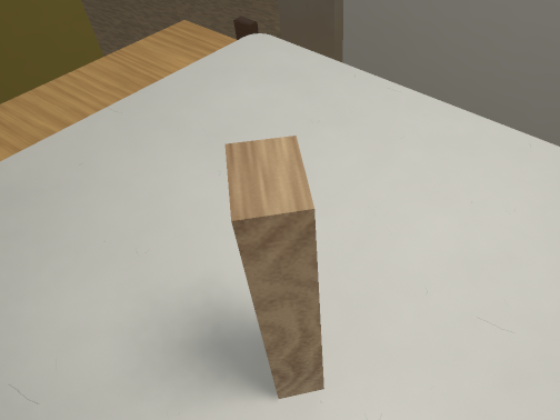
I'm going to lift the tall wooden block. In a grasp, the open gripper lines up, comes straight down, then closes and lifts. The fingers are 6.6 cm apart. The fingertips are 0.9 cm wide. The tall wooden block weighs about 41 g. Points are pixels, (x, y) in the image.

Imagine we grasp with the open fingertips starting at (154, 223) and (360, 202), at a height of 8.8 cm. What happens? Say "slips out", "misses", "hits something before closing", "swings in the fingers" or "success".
success
